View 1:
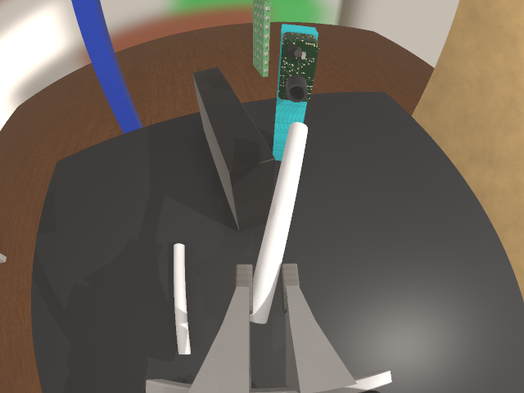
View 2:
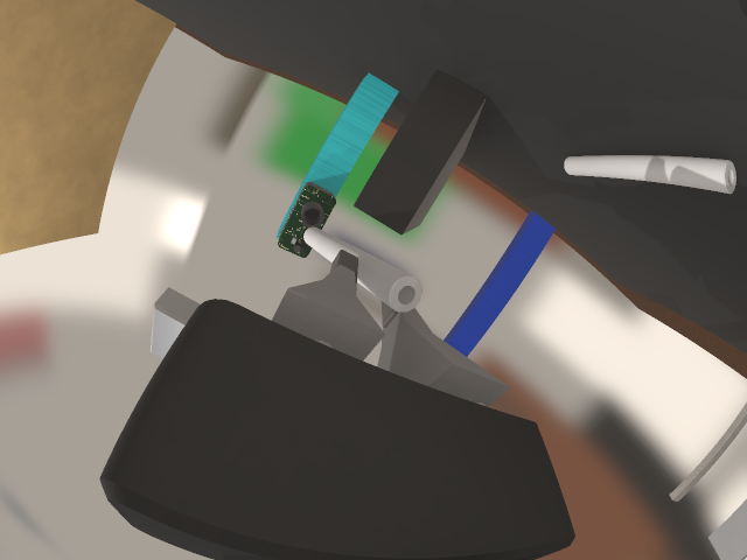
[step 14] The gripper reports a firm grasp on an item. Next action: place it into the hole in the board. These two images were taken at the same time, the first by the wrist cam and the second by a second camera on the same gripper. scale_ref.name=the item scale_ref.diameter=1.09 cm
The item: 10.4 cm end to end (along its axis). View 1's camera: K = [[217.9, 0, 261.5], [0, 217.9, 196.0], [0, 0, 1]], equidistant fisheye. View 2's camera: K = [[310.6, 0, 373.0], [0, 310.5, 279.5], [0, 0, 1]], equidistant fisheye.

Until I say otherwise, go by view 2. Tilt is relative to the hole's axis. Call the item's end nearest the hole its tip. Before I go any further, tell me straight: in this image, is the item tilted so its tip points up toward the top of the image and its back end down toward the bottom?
No
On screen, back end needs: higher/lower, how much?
Lower, 7°
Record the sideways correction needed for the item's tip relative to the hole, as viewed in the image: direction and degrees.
Right, 14°
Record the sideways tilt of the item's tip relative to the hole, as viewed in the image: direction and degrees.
Left, 14°
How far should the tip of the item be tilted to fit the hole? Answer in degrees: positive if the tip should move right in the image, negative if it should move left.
+14°
